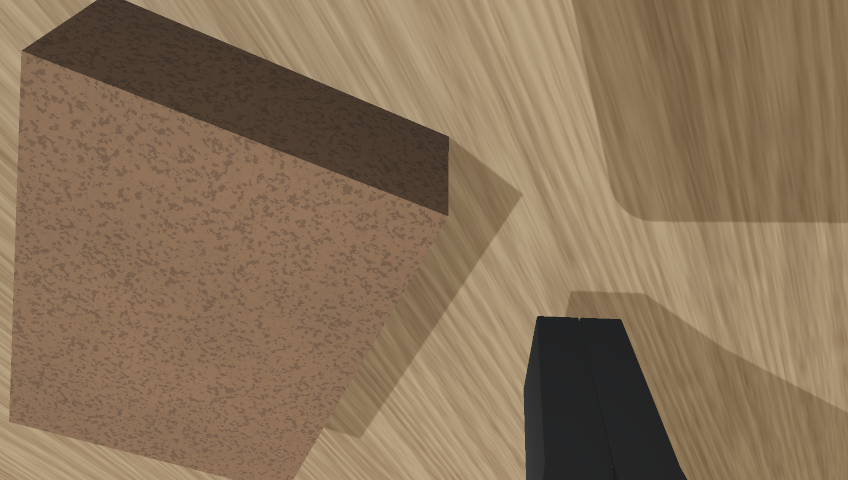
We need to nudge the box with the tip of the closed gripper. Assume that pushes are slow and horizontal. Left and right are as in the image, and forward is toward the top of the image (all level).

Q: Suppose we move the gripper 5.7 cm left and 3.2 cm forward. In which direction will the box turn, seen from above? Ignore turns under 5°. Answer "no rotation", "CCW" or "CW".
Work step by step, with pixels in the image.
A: The push goes from (569, 356) to (233, 212).
In the image, it goes mostly left.
The center of mass is at (213, 289). Projected to the push's height, it's at (205, 305).
The push's line passes above the center of mass.
Pushing left, above the center of mass, turns it counterclockwise.
Answer: CCW

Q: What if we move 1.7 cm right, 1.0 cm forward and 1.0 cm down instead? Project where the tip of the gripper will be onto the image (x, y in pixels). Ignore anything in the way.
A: (658, 282)
